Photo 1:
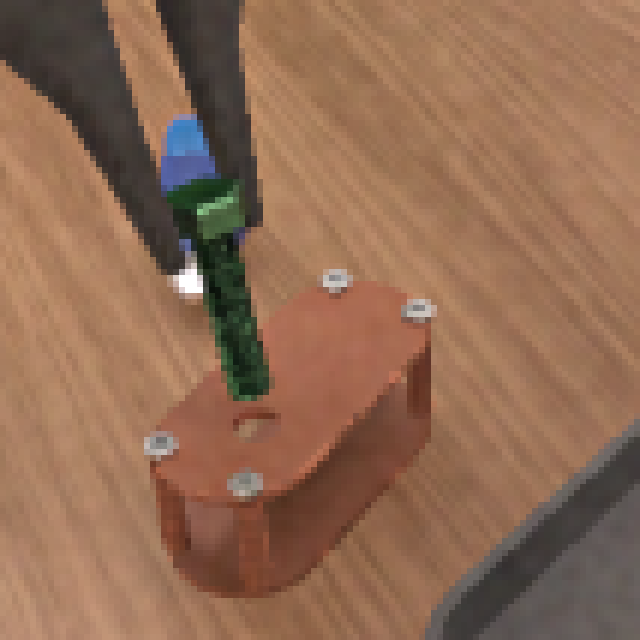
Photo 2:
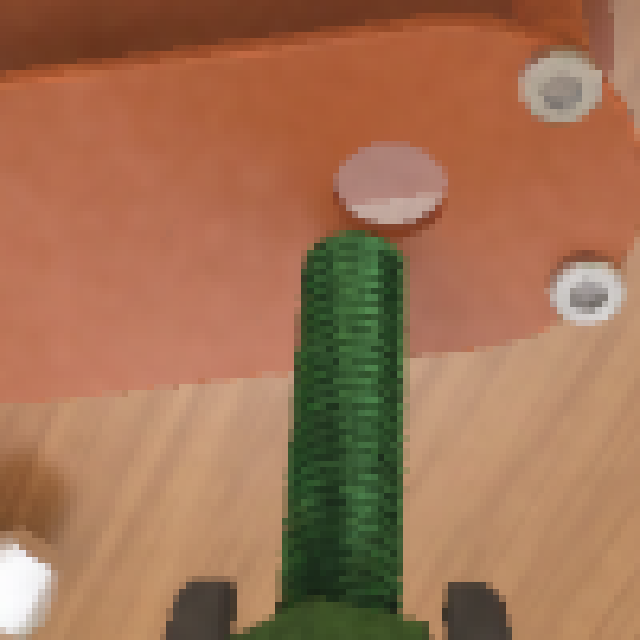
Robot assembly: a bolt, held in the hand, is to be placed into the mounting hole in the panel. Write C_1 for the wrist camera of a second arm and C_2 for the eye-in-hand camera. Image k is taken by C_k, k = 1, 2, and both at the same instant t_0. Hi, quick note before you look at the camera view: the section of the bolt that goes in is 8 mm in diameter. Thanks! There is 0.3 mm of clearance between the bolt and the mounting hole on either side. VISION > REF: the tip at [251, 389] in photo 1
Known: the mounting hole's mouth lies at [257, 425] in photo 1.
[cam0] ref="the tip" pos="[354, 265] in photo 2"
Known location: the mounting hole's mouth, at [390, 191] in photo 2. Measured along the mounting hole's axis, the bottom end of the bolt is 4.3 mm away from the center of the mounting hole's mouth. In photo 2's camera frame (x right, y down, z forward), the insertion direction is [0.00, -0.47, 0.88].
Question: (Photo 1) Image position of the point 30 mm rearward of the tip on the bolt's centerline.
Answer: [212, 236]
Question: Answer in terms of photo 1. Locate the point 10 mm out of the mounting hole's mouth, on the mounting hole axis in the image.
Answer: [252, 381]
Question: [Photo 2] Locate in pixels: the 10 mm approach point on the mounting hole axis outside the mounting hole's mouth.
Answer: [391, 270]
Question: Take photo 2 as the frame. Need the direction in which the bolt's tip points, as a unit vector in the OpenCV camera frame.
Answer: [0.02, -0.64, 0.77]
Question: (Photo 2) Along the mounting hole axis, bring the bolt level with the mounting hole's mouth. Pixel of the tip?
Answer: [355, 231]
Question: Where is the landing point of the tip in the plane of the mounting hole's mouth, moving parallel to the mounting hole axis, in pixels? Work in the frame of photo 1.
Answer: [253, 408]
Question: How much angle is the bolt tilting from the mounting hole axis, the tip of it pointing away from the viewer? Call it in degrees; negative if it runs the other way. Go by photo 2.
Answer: -12
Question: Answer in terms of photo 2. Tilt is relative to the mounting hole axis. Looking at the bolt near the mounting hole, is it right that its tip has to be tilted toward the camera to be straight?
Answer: No
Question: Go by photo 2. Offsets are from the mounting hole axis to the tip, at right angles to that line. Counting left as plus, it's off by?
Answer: 2.6 mm
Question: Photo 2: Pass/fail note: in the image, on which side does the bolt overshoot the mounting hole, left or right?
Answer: Left
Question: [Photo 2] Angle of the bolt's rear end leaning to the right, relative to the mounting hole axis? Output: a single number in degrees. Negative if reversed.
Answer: -1
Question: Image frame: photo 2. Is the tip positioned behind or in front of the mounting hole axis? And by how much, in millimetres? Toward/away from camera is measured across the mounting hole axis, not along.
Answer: Behind, 3.6 mm
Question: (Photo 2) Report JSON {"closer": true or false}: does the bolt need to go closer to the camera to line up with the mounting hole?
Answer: {"closer": true}
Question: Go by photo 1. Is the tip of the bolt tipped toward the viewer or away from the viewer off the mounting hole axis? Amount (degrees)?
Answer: Toward, 10 deg
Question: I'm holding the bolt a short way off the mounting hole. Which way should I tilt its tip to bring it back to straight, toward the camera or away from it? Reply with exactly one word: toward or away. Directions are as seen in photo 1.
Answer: away
